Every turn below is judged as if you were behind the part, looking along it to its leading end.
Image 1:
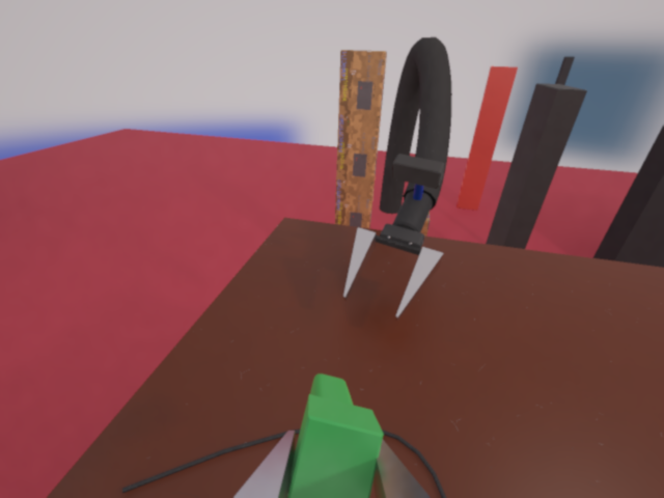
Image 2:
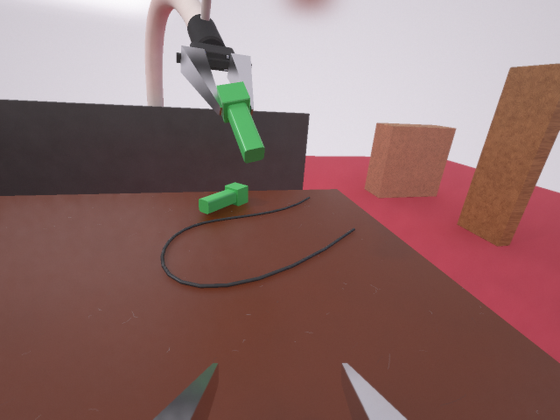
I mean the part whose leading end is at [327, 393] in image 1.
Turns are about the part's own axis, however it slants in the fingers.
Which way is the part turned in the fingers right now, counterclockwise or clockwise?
Clockwise
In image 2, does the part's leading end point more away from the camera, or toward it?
Toward
